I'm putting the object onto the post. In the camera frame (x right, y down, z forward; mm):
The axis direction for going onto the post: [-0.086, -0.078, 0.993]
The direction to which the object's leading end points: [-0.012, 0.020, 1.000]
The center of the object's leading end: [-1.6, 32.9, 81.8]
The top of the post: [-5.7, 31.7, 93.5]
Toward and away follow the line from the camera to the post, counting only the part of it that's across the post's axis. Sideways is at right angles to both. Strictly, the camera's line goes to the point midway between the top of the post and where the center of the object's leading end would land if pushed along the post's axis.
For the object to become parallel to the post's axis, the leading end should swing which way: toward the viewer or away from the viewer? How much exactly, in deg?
6.0° toward

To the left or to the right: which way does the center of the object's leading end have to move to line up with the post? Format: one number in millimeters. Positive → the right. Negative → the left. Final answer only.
-3.0

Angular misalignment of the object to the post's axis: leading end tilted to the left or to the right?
right

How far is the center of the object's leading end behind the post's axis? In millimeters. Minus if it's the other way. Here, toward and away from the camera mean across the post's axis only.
+0.6
